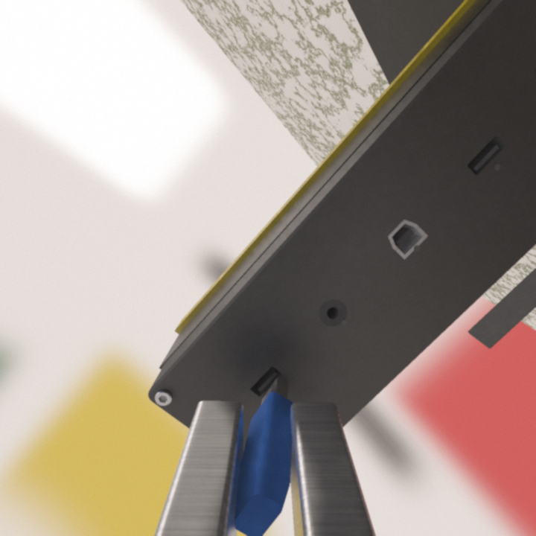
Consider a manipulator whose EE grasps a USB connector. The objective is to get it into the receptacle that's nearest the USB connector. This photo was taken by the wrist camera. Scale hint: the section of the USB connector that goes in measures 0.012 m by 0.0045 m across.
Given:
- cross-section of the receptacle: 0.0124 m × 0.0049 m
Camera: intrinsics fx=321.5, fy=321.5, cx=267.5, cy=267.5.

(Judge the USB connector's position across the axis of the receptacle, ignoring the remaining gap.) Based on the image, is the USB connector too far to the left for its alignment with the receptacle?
No
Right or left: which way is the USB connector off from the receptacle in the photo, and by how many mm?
Right, 3.2 mm
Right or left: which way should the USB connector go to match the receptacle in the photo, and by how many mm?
Left, 3.2 mm
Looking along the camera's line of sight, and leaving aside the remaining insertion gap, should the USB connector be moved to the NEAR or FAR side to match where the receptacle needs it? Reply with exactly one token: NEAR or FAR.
NEAR
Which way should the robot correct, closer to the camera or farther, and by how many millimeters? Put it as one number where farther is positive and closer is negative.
-3.4 mm
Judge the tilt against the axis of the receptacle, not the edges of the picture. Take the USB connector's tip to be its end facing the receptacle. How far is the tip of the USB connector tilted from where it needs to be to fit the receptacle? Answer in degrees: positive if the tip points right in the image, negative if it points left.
+8°
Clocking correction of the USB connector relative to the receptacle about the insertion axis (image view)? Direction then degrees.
CW 12 deg
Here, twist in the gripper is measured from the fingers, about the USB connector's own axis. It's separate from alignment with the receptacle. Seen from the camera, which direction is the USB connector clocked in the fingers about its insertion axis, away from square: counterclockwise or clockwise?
clockwise
